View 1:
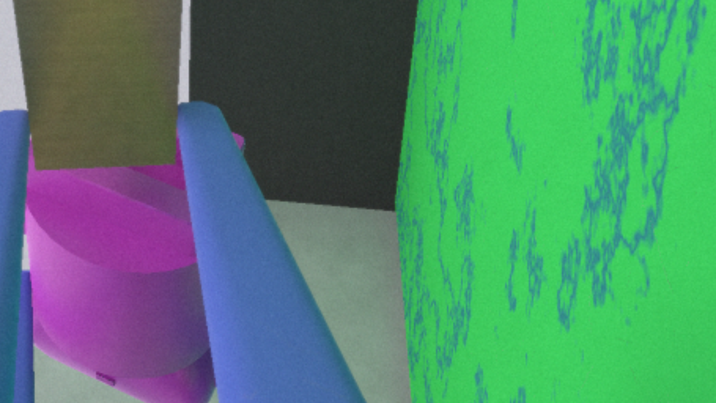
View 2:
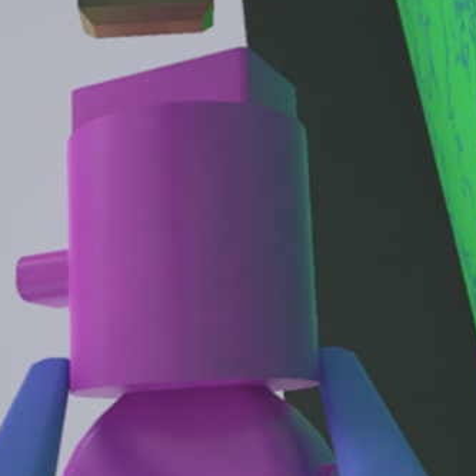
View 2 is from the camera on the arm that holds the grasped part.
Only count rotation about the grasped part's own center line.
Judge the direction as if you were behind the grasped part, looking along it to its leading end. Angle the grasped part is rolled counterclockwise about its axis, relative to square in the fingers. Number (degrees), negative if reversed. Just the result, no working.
29

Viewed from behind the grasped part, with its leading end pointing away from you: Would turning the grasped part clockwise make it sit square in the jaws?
Yes

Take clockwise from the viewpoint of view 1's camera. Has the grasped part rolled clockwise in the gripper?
Yes

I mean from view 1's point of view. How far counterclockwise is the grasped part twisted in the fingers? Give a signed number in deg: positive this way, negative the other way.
-29
